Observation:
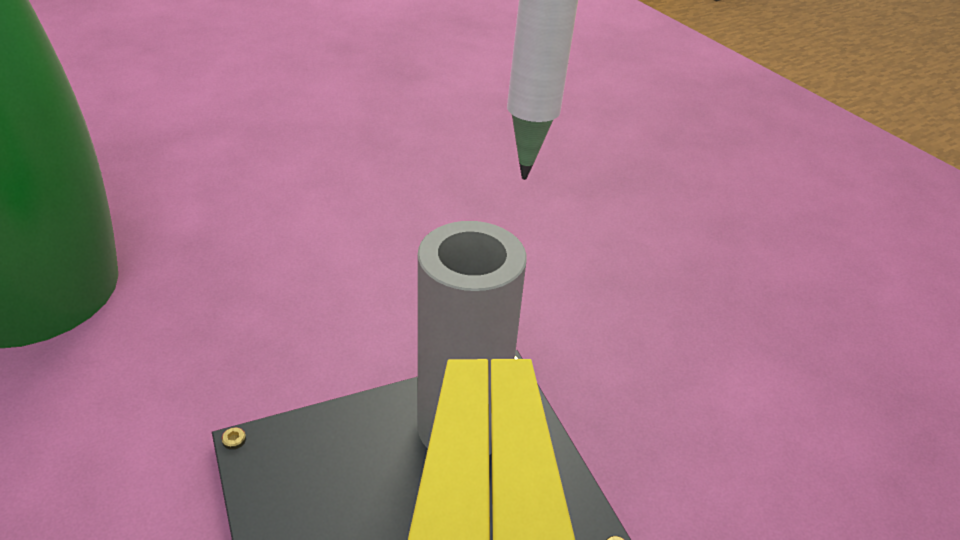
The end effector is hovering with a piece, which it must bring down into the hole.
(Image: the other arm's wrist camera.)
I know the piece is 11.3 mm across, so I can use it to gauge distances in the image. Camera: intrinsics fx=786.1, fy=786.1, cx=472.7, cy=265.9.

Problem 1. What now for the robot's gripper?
Swing the piece's top 3.0 deg toward the camera, pivoting on its leading end. Shift the piece 10 mm left and 5 mm toward the camera. Then slide it straight in.
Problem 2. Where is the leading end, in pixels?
[524, 178]
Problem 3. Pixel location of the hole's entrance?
[472, 252]
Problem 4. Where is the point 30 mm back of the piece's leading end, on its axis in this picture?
[541, 49]
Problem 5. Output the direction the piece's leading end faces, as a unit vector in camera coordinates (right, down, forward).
[-0.08, 0.79, 0.61]
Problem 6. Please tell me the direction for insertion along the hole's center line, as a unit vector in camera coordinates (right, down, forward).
[-0.05, 0.76, 0.65]
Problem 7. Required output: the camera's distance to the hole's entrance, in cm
18.4 cm
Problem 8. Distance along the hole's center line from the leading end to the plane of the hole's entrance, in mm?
19 mm
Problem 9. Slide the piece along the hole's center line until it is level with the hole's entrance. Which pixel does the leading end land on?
[517, 244]
